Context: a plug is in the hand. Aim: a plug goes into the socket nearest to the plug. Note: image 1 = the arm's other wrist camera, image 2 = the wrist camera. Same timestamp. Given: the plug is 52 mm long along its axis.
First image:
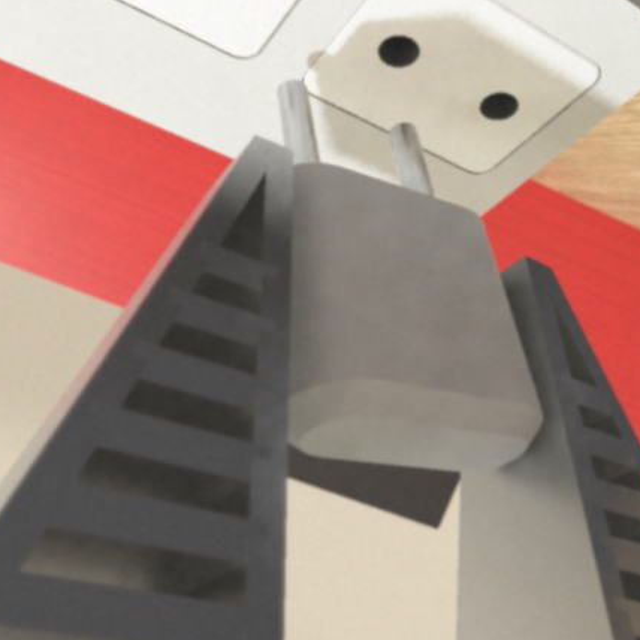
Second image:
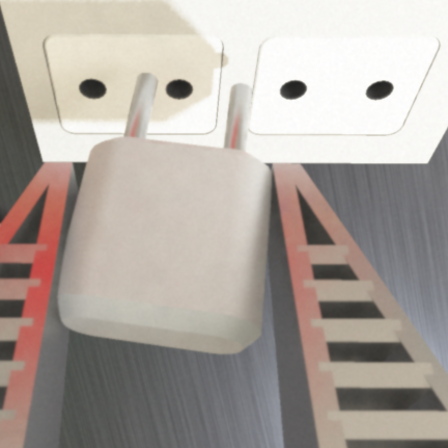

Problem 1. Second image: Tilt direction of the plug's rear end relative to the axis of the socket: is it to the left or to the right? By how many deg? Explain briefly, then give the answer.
Leading end at [194, 83]
50 mm back along its center line: [154, 323]
If it were straight, that would be at [200, 314]
The difference has a component of 45.5 px to the left
At about 6.47 px/mm, that's 45.5 / 6.47 = 7.0 mm
Its rear end leans asin(7.0 / 50) = 8° that way, so its leading end points to the right
So: 8 degrees left
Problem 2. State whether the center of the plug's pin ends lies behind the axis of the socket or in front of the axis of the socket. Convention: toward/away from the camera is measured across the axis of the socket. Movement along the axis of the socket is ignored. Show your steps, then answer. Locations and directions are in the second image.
The second image: leading end at [194, 83], socket at [136, 89]
The first image: leading end at [349, 110], socket at [450, 80]
Let g be the gap along the axis, d the offset away from the second image's camera, and s the offset to the right in the second image
s ≈ 12.2 mm
In the second image it looks -2.0 mm out along the axis: 0.69 g + 0.72 d - 0.05 s = -2.0
In the first image it looks 3.3 mm out along the axis: 0.68 g - 0.55 d - 0.49 s = 3.3
Solving: g = 6.8 mm, d = -8.5 mm
So: in front
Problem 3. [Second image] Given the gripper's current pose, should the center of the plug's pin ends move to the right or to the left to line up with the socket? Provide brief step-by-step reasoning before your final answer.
Leading end at [194, 83], socket at [136, 89]
Gap along the axis ≈ 6.8 mm
Pushed straight in, it lands at [193, 60]
Its miss has a component of 57.2 px to the right
Scale that way ≈ 4.67 px/mm
Offset = 57.2 / 4.67 = 12.2 mm
So: left
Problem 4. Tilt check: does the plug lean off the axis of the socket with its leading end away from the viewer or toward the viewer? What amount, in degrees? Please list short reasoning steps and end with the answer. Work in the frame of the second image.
If it were straight, the plug would be seen about 43° from end-on
It's seen about 49° from end-on
Its rear end leans 49 - 43 = 6° away from the viewer, so its leading end points toward the viewer
So: 6 degrees toward
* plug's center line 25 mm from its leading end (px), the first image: [378, 248]
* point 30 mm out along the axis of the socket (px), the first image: [460, 241]
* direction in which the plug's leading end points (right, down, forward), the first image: [-0.18, -0.79, 0.59]
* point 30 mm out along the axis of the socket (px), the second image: [129, 200]
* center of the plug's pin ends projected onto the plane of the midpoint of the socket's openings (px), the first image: [350, 78]
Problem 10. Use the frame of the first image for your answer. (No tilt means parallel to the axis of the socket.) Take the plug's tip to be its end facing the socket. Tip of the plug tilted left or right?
Left
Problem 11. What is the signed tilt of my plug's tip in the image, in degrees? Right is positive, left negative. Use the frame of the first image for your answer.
-10°
